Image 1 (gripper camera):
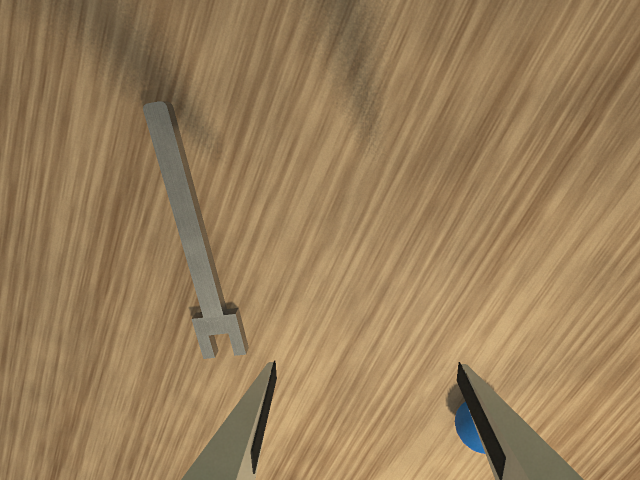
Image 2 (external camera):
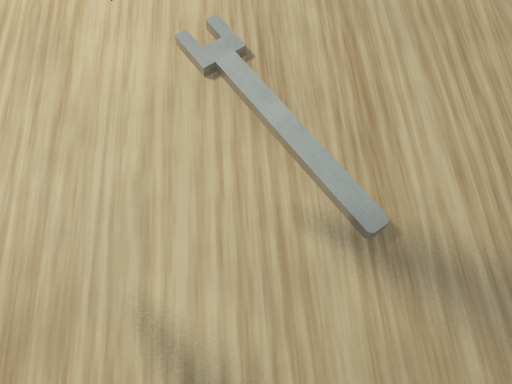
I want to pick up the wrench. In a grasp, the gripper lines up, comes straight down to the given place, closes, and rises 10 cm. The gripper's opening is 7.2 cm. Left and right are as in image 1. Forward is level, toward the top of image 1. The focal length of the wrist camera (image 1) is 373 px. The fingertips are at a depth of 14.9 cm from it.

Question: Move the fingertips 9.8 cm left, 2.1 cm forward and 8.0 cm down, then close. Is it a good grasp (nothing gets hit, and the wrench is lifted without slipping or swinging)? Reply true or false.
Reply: false

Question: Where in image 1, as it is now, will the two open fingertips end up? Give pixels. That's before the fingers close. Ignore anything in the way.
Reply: [133, 247] and [251, 247]

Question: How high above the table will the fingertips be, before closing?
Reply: 2.4 cm
